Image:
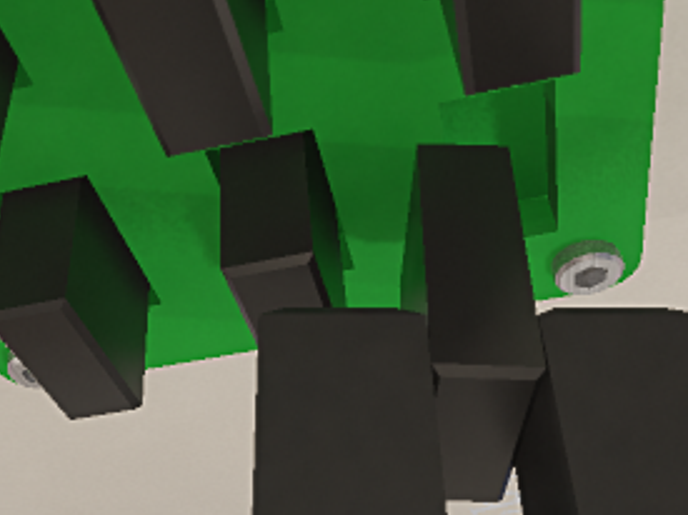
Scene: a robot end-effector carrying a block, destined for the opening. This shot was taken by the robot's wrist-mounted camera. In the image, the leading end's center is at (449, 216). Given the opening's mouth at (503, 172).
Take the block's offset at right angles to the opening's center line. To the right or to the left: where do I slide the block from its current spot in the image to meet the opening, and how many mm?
To the right, 5.3 mm
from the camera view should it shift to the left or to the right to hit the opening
to the right
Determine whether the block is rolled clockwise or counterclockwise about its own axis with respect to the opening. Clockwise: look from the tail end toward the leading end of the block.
clockwise
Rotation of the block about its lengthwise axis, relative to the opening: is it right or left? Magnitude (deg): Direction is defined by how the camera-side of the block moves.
13 deg right
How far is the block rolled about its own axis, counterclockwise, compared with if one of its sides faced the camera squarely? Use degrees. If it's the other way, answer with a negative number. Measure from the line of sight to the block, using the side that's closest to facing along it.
-10
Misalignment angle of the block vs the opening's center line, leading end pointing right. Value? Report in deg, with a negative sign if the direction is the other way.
5
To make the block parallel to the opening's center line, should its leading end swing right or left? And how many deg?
5 deg left
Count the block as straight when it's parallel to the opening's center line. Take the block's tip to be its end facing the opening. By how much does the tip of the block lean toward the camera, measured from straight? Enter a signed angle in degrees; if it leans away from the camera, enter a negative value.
-5°
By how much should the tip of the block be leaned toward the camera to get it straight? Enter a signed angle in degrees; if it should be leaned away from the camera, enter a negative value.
5°
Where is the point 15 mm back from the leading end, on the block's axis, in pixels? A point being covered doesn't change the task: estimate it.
(463, 362)
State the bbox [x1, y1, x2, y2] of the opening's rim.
[438, 79, 558, 249]
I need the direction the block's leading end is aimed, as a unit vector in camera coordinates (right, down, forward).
[0.05, -0.71, 0.70]
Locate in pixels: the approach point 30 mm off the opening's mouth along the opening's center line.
(596, 503)
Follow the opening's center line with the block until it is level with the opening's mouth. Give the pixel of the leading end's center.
(442, 184)
